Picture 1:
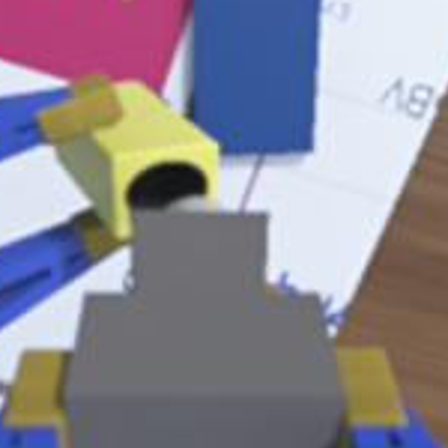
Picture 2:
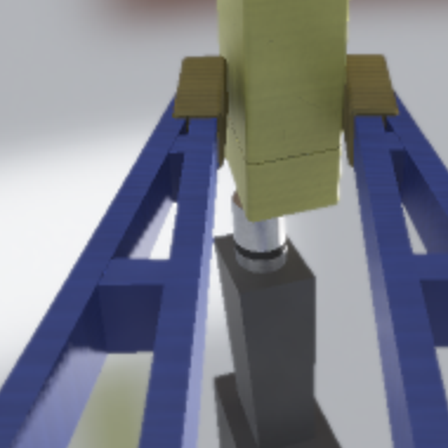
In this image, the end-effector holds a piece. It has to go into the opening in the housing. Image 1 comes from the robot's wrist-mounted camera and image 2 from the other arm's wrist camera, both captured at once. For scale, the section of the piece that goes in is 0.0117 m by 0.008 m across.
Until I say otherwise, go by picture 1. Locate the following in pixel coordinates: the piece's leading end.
[198, 220]
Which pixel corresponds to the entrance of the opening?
[167, 191]
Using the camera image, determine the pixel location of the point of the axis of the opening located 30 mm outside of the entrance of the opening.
[243, 267]
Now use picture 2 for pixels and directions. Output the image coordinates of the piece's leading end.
[255, 197]
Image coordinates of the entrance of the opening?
[278, 175]
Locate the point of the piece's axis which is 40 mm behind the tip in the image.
[275, 426]
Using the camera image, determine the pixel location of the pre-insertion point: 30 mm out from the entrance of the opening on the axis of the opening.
[277, 309]
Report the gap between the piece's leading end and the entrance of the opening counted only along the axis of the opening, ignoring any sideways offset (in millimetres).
6.3 mm
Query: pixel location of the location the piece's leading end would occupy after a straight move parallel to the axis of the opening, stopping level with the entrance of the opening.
[255, 166]
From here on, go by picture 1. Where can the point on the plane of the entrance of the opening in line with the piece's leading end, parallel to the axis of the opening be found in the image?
[184, 205]
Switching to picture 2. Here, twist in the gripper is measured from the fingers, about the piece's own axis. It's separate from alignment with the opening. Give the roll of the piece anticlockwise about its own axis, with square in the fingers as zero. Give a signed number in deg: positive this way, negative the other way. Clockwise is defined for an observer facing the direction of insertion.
0
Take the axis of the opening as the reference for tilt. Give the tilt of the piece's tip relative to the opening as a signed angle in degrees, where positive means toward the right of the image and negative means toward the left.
-4°
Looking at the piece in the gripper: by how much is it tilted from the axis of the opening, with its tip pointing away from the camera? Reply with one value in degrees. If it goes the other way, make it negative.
20
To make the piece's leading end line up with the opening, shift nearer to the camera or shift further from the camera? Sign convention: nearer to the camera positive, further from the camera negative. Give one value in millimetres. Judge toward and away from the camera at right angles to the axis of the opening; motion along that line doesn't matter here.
2.0
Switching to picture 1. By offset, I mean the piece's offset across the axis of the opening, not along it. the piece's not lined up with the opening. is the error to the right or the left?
to the right
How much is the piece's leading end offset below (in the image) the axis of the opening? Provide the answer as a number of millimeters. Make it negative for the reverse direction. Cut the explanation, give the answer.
2.8
